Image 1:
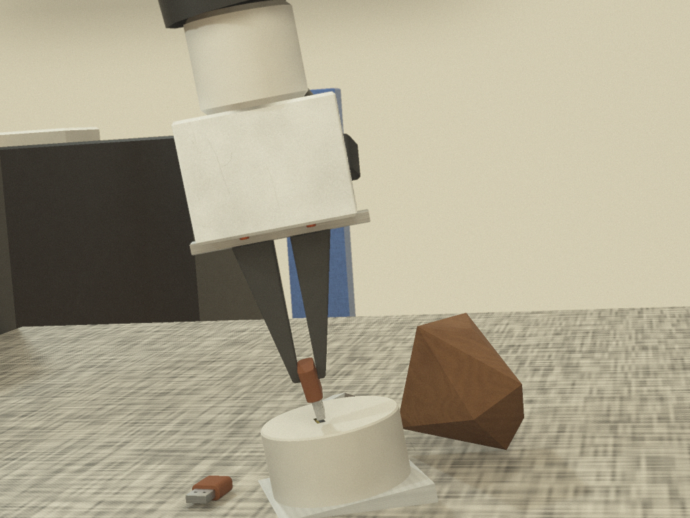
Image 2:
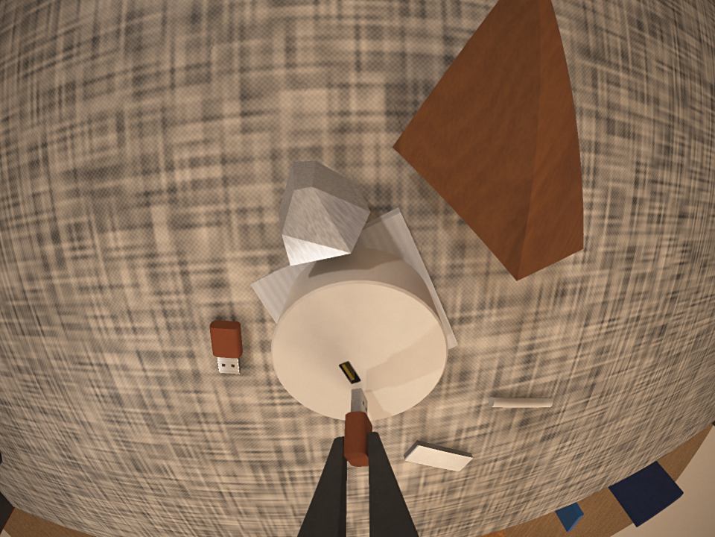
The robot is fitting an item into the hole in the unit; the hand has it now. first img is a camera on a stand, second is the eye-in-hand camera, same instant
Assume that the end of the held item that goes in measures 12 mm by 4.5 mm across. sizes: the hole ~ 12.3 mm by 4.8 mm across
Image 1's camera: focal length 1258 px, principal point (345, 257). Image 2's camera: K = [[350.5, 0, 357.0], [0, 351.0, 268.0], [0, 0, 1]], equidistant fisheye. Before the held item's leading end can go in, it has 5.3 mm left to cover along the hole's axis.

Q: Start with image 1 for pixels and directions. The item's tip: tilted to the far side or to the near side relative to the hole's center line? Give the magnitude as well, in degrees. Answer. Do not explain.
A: Far side, 14°

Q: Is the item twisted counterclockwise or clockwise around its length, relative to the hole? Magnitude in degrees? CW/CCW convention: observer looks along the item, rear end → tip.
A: Clockwise, 13°

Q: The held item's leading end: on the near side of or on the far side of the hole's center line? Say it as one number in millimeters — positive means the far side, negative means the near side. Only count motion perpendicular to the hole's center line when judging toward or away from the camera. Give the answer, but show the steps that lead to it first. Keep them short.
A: Image 1: tip at (320, 414), hole at (319, 420)
Image 2: tip at (359, 395), hole at (349, 372)
Let g be the gap along the axis, d the offset away from image 1's camera, and s the offset to the right in image 1
s ≈ 1.4 mm
In image 1 it looks 2.8 mm out along the axis: 0.97 g + 0.25 d = 2.8
In image 2 it looks 9.8 mm out along the axis: 0.64 g - 0.72 d - 0.26 s = 9.8
Solving: g = 5.3 mm, d = -9.4 mm
Answer: -9.4

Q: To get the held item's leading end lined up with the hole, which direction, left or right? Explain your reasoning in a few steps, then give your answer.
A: Tip at (320, 414), hole at (319, 420)
Gap along the axis ≈ 5.3 mm
Pushed straight in, it lands at (322, 424)
Its miss has a component of 2.7 px right
Scale that way ≈ 1.89 px/mm
Offset = 2.7 / 1.89 = 1.4 mm
Answer: Left
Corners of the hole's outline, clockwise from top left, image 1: (312, 418), (321, 416), (325, 421), (317, 423)
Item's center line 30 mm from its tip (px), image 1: (305, 365)
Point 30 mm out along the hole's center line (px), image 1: (308, 366)
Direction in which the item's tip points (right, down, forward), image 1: [0.26, 0.89, 0.37]
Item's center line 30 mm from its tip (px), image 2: (358, 459)
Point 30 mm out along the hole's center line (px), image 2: (348, 424)
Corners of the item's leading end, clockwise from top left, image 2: (351, 388), (361, 387), (367, 401), (357, 402)
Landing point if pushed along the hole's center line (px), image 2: (359, 387)
